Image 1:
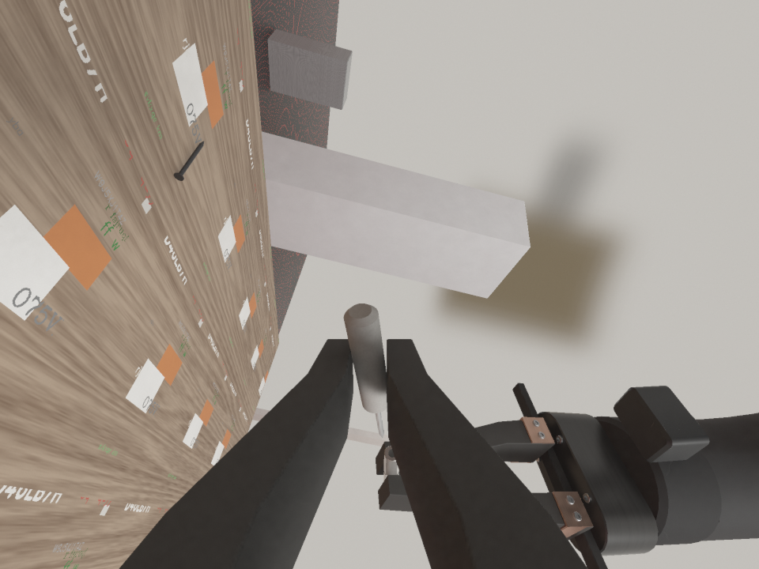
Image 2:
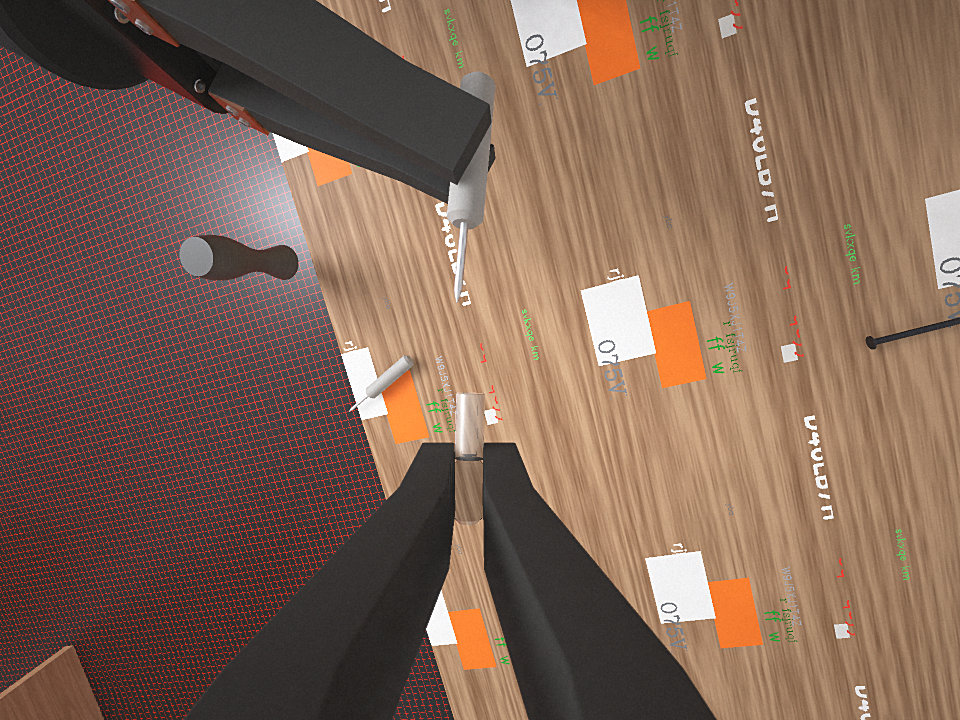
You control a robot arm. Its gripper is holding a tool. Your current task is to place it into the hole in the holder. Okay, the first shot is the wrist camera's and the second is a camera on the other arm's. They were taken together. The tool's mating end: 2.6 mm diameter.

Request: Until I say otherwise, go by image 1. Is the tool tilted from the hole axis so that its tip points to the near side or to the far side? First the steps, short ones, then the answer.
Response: Tip at [382, 437]
50 mm back along its center line: [369, 363]
If it were straight, that would be at [383, 369]
The difference has a component of 5.6 px to the far side
At about 2.25 px/mm, that's 5.6 / 2.25 = 2.5 mm
Its tail end leans asin(2.5 / 50) = 3° that way, so its tip points to the near side
Answer: near side
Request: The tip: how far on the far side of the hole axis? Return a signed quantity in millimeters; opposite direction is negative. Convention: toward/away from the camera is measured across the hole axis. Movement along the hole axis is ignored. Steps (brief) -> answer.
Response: Image 1: tip at [382, 437], hole at [392, 453]
Image 2: tip at [456, 302], hole at [470, 392]
Let g be the gap along the axis, d the offset away from image 1's camera, and s the offset to the right in image 1
s ≈ -5.1 mm
In image 1 it looks 6.1 mm out along the axis: 0.42 g + 0.91 d + 0.03 s = 6.1
In image 2 it looks 27.3 mm out along the axis: 1.0 g - 0.02 s = 27.3
Solving: g = 27.2 mm, d = -5.7 mm
Answer: -5.7
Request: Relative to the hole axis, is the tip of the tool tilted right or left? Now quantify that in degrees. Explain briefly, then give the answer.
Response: Tip at [382, 437]
50 mm back along its center line: [369, 363]
If it were straight, that would be at [383, 369]
The difference has a component of 14.4 px left
At about 2.74 px/mm, that's 14.4 / 2.74 = 5.3 mm
Its tail end leans asin(5.3 / 50) = 6° that way, so its tip points right
Answer: 6° right
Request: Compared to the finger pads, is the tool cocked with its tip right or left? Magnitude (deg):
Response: 6° right
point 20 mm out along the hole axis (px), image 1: [393, 433]
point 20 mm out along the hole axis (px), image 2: [472, 324]
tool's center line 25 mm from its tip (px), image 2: [464, 225]
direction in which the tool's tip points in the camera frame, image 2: [-0.09, 0.99, -0.15]
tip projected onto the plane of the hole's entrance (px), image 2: [454, 392]
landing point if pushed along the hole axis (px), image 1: [381, 464]
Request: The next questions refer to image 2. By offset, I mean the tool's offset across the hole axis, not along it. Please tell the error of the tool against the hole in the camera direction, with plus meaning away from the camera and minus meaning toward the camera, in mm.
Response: +6.0 mm
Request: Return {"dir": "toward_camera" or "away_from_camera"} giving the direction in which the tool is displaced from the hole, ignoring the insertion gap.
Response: {"dir": "away_from_camera"}
